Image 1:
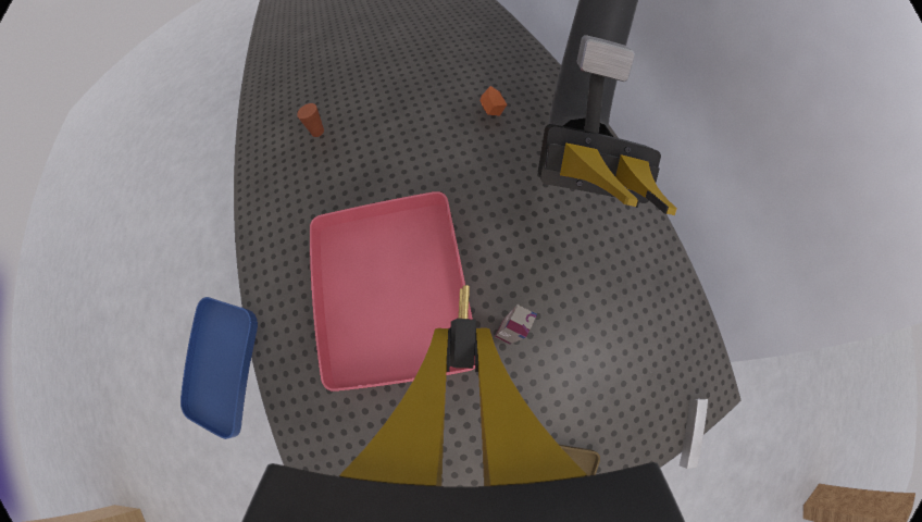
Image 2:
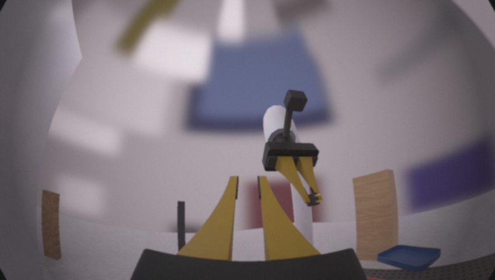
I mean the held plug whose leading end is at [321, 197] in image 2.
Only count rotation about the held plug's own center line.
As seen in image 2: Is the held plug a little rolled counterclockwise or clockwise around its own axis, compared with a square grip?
counterclockwise
